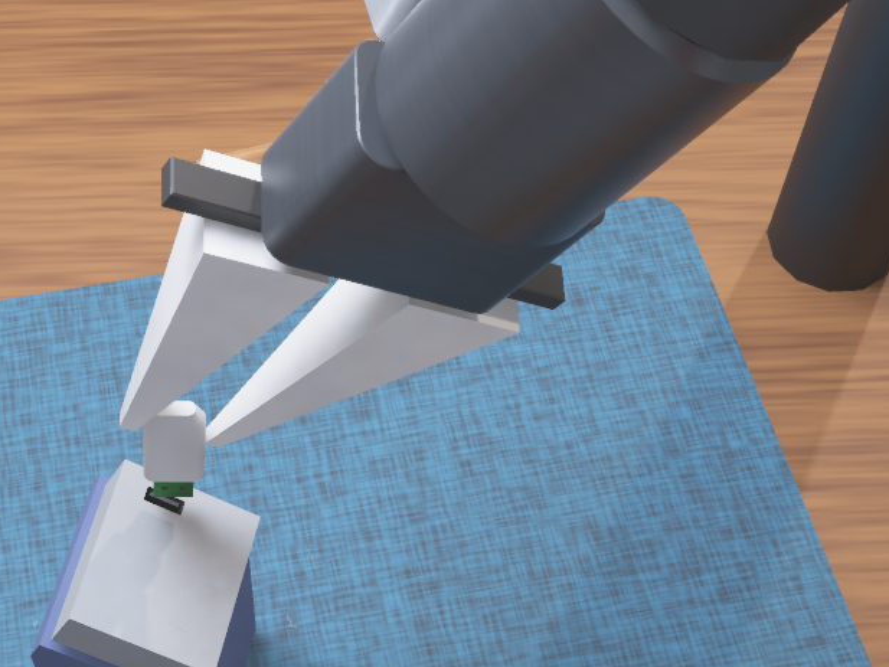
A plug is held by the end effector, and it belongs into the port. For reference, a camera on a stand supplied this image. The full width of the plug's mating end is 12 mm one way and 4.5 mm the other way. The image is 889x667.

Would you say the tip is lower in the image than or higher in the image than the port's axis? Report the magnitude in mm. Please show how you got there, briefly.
Tip at (173, 491), port at (164, 500)
Gap along the axis ≈ 8.2 mm
Pushed straight in, it lands at (164, 501)
Its miss has a component of 0.4 px toward the bottom of the picture
Scale that way ≈ 2.94 px/mm
Offset = 0.4 / 2.94 = 0.1 mm
=> lower, 0.1 mm

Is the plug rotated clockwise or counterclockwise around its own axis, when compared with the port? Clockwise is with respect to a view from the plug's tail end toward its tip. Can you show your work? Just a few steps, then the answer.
Across its tip, its midline runs from (153, 491) to (192, 490)
Matched to the port, that would run from (154, 486) to (192, 495)
So it's rolled about 16° counterclockwise
=> counterclockwise

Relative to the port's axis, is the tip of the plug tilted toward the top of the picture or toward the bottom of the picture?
down

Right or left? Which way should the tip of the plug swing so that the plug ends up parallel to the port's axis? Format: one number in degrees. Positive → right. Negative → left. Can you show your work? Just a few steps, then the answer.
Tip at (173, 491)
30 mm back along its center line: (174, 441)
If it were straight, that would be at (206, 451)
The difference has a component of 31.7 px left
At about 3.32 px/mm, that's 31.7 / 3.32 = 9.5 mm
Its tail end leans asin(9.5 / 30) = 18° that way, so its tip points right
=> -18

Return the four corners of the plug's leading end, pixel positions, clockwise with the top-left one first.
(153, 484), (192, 484), (193, 497), (153, 497)

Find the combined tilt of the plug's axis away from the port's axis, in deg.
19 deg
